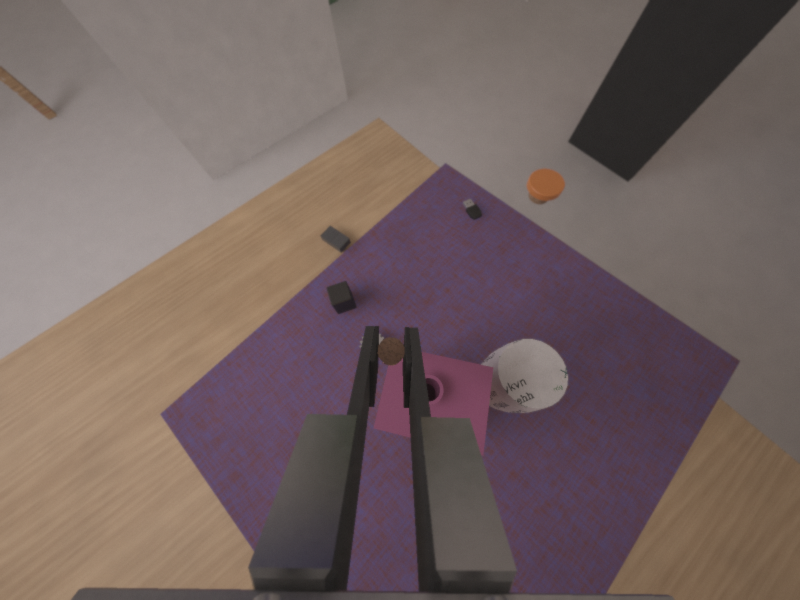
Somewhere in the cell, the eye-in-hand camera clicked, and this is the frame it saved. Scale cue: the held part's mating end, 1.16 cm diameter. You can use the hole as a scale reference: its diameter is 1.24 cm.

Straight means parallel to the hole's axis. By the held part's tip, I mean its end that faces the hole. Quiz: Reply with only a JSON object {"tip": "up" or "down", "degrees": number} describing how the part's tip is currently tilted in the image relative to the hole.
{"tip": "up", "degrees": 6}
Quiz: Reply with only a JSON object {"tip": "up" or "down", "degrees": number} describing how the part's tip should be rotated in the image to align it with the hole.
{"tip": "down", "degrees": 6}
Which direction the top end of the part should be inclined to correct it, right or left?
It should be inclined to the left.
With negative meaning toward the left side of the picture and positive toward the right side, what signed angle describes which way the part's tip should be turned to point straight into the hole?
+4°
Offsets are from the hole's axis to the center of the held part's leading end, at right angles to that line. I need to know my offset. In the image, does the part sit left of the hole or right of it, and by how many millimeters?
Left of it, 20.8 mm
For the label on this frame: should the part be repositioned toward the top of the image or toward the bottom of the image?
Bottom
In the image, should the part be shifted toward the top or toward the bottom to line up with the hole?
Toward the bottom
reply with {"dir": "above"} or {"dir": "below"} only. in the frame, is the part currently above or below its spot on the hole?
{"dir": "above"}
